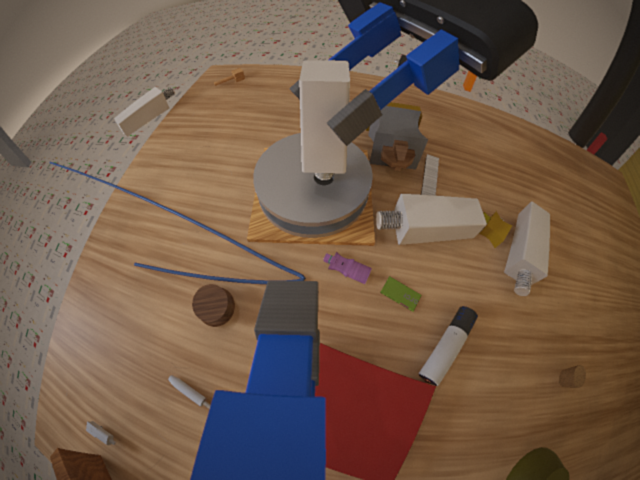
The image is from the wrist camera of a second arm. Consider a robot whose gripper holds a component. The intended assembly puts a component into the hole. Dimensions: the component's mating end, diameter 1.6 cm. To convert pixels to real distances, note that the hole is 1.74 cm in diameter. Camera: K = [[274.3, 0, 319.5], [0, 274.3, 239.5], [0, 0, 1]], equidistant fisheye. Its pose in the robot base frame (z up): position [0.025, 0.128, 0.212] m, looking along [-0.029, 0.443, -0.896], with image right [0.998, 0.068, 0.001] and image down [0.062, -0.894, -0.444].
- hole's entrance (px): (323, 177)
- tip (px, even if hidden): (324, 173)
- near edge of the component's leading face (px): (324, 179)
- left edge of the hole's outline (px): (313, 177)
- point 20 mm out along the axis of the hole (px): (324, 161)
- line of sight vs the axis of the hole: 39°
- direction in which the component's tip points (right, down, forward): [0.01, 0.46, 0.89]
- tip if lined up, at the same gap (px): (324, 175)
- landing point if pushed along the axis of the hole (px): (324, 175)
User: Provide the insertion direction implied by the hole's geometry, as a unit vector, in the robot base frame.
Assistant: [0.00, 0.00, -1.00]
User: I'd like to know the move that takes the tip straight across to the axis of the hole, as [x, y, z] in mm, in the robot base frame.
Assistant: [-0.1, -1.9, 0.0]
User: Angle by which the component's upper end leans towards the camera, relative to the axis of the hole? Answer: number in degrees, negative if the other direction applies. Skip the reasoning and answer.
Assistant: -1
